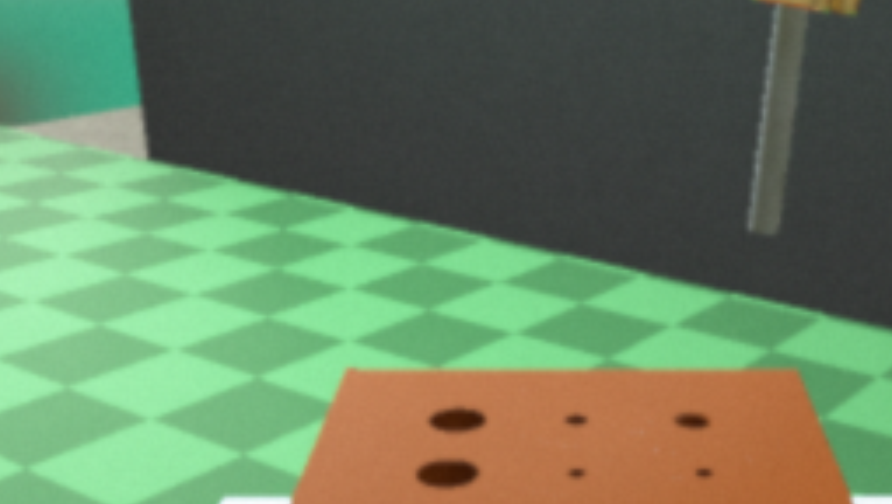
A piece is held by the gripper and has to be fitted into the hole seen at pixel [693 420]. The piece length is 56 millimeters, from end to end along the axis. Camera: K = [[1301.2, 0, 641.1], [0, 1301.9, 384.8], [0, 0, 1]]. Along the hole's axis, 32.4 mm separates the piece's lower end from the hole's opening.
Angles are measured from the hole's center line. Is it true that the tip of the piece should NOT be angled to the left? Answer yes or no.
yes
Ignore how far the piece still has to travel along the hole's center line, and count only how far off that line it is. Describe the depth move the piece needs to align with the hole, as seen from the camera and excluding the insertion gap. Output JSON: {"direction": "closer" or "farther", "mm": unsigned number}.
{"direction": "farther", "mm": 3.9}
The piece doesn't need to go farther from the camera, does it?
Yes, it does.
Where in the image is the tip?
(763, 229)
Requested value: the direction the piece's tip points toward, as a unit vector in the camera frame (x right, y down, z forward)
[-0.09, 0.93, 0.36]
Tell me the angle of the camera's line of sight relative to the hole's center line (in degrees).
66°
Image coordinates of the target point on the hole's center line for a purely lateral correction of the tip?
(701, 219)
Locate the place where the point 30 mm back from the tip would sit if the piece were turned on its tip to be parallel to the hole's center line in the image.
(776, 14)
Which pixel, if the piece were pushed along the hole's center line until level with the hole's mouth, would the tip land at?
(750, 433)
